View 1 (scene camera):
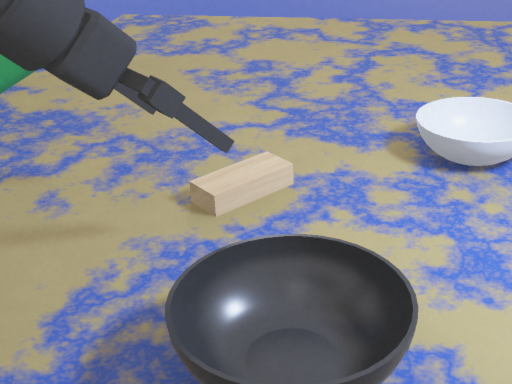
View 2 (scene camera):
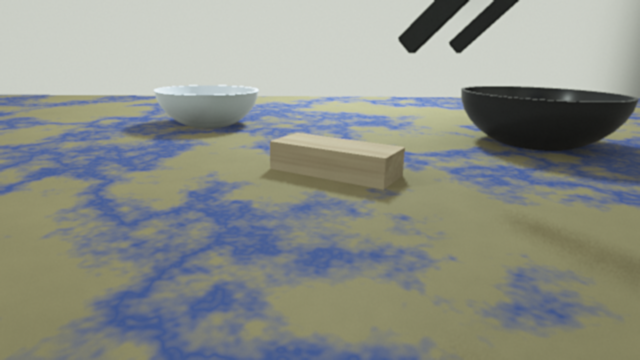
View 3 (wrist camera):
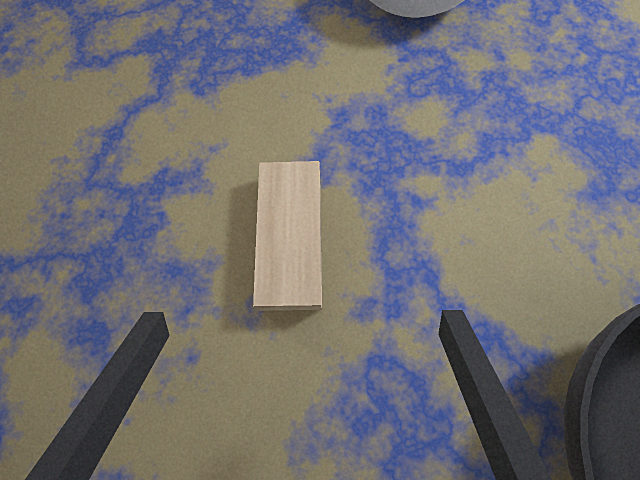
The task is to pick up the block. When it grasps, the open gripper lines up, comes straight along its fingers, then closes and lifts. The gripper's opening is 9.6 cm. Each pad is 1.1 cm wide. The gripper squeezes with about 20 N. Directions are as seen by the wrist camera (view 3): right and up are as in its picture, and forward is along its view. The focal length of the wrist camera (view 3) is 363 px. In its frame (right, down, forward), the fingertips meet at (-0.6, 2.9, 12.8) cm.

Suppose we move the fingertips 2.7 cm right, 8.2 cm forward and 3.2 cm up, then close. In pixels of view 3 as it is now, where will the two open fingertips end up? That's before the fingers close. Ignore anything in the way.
(273, 235) and (438, 233)

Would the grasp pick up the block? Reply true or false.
false
